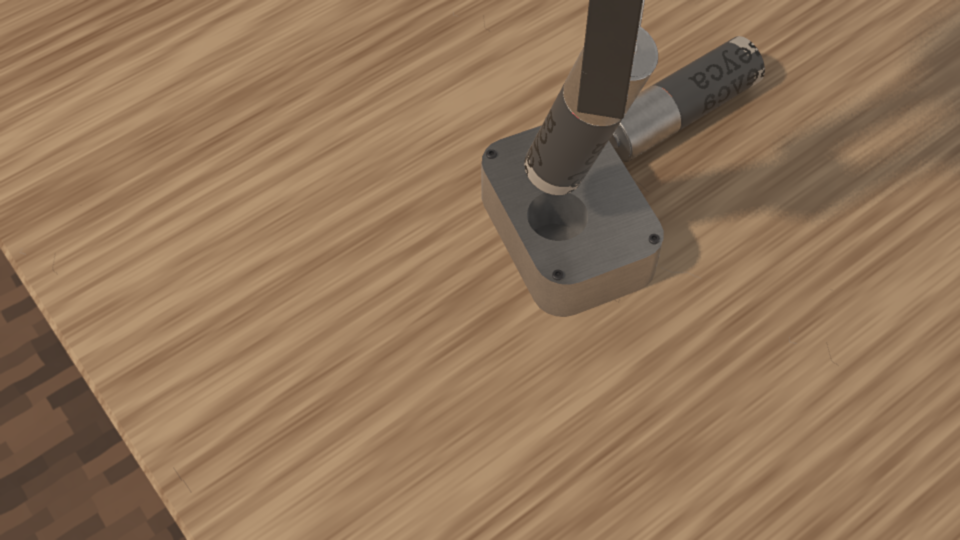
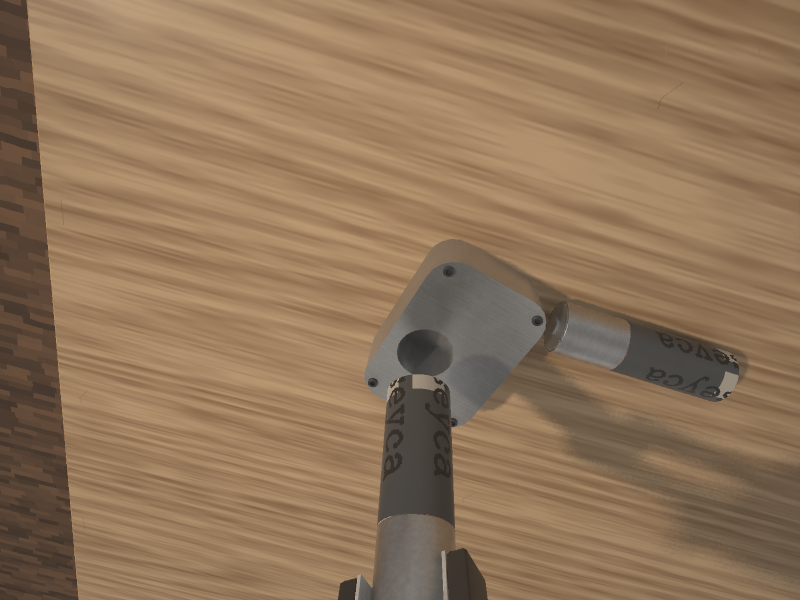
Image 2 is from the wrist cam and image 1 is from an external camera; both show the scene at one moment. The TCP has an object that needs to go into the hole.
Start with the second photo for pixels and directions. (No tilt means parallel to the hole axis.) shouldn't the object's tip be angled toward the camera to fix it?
no

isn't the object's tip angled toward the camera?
yes

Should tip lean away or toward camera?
away

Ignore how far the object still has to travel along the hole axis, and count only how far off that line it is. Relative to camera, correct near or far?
Far

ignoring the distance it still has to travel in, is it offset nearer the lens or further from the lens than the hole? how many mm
nearer the lens, 2 mm

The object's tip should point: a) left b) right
b

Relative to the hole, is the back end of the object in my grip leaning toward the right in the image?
Yes

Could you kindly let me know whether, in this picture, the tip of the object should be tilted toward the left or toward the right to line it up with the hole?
The tip should be tilted toward the right.

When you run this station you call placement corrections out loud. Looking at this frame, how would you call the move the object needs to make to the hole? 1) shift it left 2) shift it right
2

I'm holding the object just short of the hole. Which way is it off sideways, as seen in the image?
Left.

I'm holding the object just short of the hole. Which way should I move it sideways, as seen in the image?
Right.
